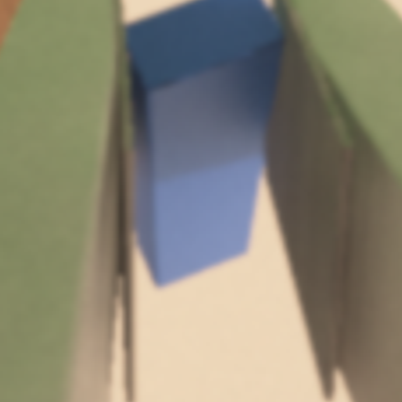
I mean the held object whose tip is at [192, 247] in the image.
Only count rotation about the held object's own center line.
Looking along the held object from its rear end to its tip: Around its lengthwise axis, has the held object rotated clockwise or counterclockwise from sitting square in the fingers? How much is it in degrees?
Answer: Counterclockwise, 21 degrees

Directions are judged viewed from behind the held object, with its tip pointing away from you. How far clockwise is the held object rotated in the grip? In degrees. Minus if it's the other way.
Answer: -21
